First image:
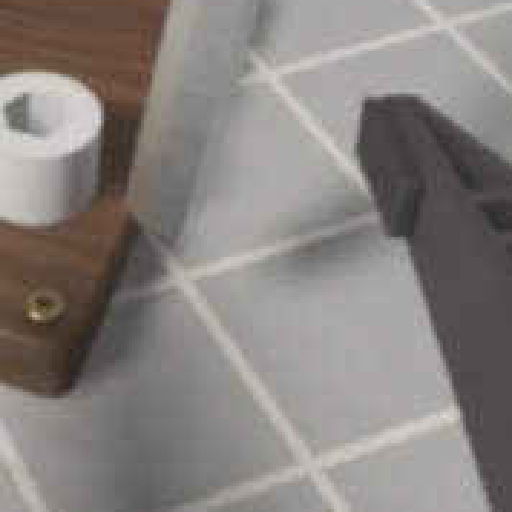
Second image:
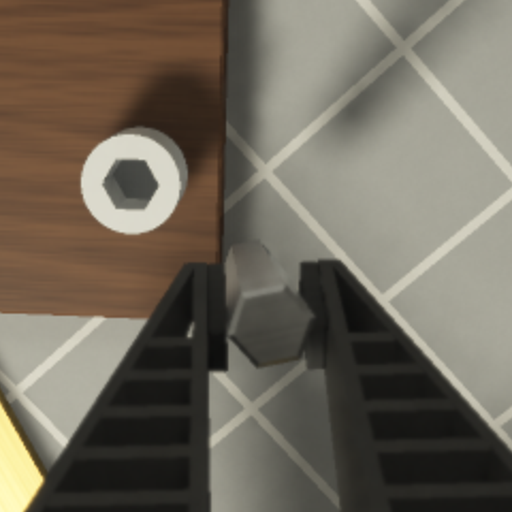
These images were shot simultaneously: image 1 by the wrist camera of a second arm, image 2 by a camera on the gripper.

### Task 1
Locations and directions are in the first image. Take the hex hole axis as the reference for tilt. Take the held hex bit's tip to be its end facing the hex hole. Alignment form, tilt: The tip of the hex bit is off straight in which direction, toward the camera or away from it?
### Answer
The tip is off straight by 6° toward the camera.
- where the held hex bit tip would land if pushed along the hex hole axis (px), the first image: x=161, y=219
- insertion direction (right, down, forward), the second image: [0.08, -0.25, 0.97]
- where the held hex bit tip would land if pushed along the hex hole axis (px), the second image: x=250, y=264

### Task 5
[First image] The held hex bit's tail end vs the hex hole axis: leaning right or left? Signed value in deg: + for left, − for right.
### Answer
-6

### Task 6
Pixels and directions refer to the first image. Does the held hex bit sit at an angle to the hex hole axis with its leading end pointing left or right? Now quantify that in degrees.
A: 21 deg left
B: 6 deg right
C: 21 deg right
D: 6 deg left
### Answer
D
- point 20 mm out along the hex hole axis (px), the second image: x=111, y=203
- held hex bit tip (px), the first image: x=161, y=213

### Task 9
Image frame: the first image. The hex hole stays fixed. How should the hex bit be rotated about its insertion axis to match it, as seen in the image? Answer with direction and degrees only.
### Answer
clockwise 14 degrees

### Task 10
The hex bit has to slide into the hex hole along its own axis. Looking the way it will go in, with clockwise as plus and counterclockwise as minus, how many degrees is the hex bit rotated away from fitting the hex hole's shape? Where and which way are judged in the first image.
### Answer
-14°
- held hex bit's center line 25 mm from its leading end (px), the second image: x=254, y=279
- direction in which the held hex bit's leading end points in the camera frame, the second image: [0.00, -0.12, 0.99]
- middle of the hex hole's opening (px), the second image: x=130, y=184
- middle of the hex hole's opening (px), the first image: x=36, y=114

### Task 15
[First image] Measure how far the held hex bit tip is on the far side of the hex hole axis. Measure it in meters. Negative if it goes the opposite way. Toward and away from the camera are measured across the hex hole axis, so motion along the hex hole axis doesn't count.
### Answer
-0.0185

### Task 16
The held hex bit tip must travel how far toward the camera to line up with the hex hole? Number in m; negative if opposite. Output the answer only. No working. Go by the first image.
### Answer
-0.0185
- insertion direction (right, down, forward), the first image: [0.01, 0.73, 0.69]
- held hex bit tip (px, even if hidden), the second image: x=249, y=265

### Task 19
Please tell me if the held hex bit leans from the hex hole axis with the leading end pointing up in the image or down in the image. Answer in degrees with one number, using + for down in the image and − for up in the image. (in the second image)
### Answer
8

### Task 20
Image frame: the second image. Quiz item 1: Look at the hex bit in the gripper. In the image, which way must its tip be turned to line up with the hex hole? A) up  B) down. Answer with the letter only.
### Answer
A
